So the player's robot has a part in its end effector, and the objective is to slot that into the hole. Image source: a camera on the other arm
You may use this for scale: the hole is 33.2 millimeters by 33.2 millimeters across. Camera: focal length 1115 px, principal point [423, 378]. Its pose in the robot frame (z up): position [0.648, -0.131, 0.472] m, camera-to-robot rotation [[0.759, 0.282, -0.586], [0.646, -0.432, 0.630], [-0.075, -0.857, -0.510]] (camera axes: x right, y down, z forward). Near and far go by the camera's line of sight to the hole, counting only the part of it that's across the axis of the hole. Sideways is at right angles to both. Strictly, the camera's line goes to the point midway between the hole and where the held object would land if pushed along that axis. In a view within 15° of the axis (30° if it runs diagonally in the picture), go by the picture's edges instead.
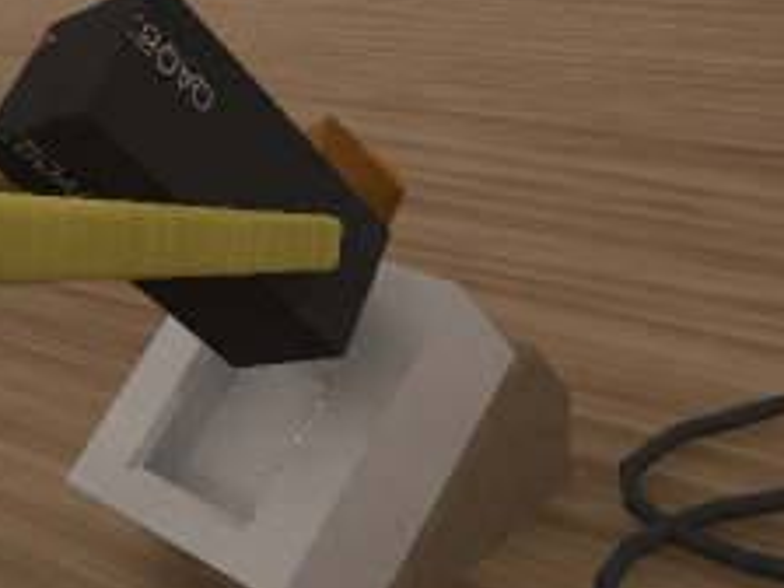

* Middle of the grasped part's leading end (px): [312, 301]
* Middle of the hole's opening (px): [230, 419]
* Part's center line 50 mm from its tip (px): [126, 121]
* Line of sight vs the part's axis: 56.4 degrees
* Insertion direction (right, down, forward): [0.44, 0.44, 0.78]
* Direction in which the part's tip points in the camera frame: [0.54, 0.54, 0.65]
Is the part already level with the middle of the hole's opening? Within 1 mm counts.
No
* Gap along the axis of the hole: 10.4 mm
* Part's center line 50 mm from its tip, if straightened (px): [146, 143]
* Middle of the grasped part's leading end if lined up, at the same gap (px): [199, 396]
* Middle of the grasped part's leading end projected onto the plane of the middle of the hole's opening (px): [339, 327]
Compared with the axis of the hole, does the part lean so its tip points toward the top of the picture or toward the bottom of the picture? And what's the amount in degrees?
Down, 1.4 degrees
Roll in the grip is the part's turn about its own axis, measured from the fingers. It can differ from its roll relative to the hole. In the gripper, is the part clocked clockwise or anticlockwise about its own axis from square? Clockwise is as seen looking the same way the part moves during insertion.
Anticlockwise
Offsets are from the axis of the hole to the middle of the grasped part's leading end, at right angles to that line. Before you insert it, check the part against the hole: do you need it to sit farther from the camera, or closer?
Farther
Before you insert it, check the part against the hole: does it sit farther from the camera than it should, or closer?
Closer
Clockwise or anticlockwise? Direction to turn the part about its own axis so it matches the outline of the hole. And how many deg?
Clockwise, 17.9 degrees
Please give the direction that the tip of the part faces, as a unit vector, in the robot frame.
[0.18, 0.52, -0.83]
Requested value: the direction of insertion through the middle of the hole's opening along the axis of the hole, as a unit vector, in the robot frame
[0.00, 0.59, -0.81]
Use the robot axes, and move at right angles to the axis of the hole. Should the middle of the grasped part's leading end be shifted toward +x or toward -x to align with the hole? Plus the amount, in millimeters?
-x, 13.0 mm
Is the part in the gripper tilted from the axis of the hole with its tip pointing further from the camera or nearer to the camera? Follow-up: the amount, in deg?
Nearer, 11.0 degrees
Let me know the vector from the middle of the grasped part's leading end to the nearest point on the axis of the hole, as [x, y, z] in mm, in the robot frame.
[-13.0, -20.8, -15.1]
